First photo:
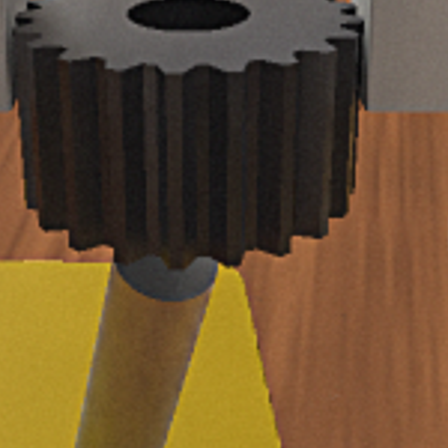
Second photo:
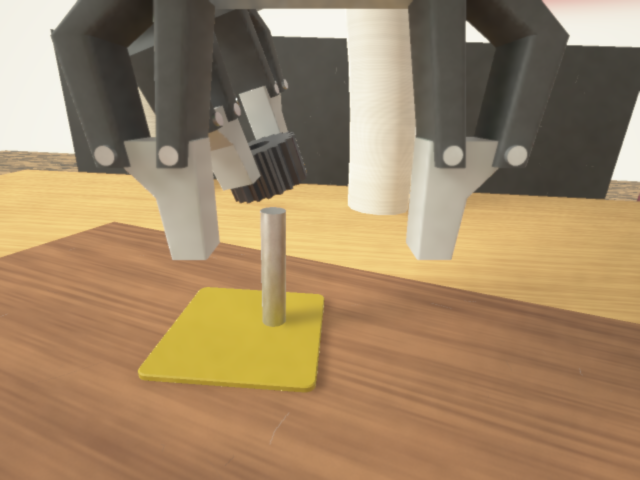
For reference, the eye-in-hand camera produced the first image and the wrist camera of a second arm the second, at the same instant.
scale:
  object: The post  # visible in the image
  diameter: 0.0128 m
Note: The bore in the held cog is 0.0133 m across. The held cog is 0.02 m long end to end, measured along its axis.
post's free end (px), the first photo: [166, 258]
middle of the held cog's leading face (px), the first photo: [189, 181]
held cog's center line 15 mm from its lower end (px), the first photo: [188, 57]
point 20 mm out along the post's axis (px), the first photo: [197, 136]
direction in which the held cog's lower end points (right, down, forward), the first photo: [0.00, 0.94, 0.34]
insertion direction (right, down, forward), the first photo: [-0.19, 0.79, 0.59]
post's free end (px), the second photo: [273, 210]
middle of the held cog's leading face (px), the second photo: [271, 185]
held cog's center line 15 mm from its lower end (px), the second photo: [259, 156]
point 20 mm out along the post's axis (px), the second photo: [272, 170]
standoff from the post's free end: 12.1 mm
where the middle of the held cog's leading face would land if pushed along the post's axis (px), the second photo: [271, 210]
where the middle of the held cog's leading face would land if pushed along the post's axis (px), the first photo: [171, 252]
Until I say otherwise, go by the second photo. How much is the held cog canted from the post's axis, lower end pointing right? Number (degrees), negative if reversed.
20
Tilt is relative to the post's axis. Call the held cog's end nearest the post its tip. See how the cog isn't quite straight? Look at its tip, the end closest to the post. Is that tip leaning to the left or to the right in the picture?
Right
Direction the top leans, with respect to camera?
Toward the camera.
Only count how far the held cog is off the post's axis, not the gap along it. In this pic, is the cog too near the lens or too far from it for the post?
Too far
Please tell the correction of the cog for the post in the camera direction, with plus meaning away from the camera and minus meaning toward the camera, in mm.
-1.0 mm
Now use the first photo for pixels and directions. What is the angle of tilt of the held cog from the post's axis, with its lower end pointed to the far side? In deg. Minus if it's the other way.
-16
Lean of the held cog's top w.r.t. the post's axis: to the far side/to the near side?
far side
